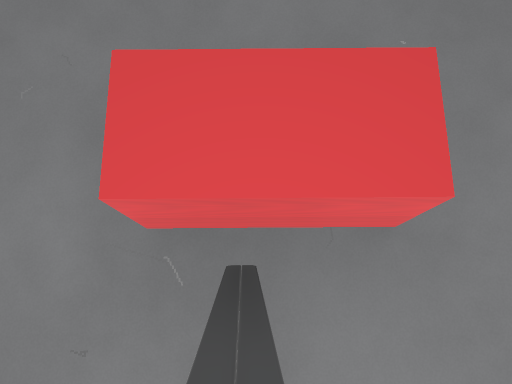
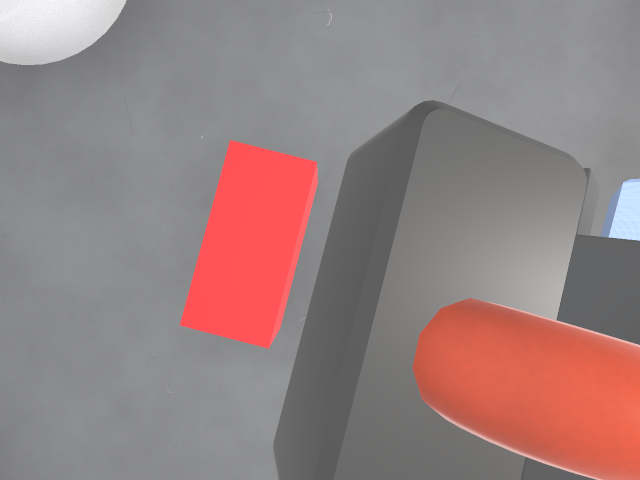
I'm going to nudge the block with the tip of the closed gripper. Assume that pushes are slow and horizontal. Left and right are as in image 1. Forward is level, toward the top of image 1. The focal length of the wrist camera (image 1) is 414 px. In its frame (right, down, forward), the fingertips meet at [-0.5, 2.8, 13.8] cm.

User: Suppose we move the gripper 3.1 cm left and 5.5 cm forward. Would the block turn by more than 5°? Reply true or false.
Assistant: true

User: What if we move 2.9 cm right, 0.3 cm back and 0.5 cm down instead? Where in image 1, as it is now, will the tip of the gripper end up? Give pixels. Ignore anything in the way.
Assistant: [327, 286]
